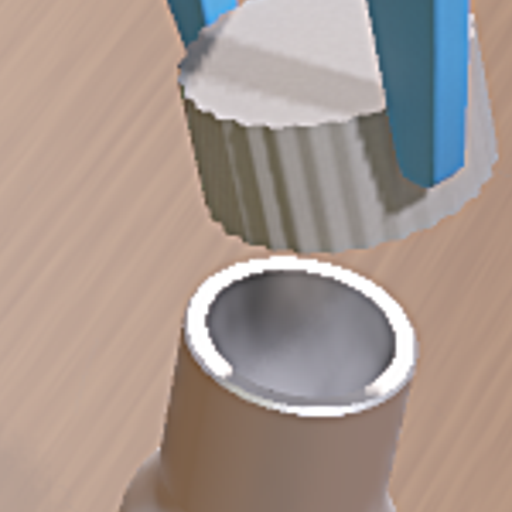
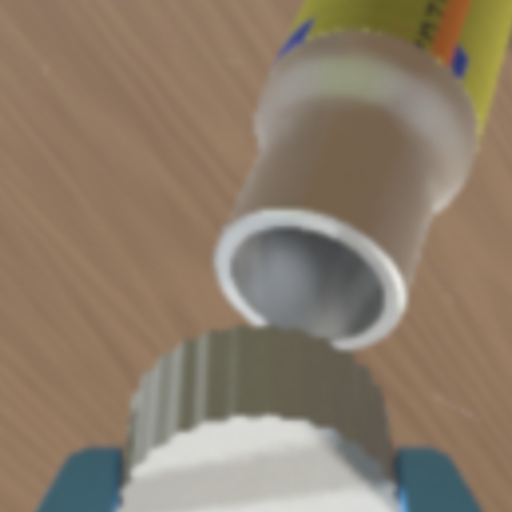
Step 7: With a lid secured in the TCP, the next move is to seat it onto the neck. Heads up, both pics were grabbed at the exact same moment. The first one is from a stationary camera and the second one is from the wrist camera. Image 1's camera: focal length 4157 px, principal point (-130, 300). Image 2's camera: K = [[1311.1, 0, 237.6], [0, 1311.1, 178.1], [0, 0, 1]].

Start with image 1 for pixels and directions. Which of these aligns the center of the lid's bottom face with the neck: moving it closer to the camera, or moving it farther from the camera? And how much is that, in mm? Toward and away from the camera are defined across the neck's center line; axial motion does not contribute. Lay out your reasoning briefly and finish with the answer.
Image 1: leading end at (350, 173), neck at (301, 331)
Image 2: leading end at (258, 425), neck at (306, 285)
Let g be the gap along the axis, d the offset away from image 1's camera, and s the offset to the right in image 1
s ≈ 1.6 mm
In image 1 it looks 15.8 mm out along the axis: 0.76 g + 0.65 d = 15.8
In image 2 it looks 0.5 mm across the axis (right is positive): 0.86 d - 0.5 s = 0.5
Solving: g = 19.5 mm, d = 1.5 mm
Final answer: Closer, 1.5 mm

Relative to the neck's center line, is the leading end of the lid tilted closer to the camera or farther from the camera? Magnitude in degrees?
Closer, 5°
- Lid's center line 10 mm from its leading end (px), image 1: (332, 83)
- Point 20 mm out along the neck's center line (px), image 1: (333, 174)
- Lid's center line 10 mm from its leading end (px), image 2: (259, 493)
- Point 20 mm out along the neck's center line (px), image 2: (256, 417)
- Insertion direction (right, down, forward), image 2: [0.30, -0.65, 0.70]
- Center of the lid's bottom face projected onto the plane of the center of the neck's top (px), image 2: (306, 298)
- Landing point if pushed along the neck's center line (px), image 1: (318, 325)

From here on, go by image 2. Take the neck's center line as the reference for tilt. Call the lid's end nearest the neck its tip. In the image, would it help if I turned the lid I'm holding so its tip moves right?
Yes
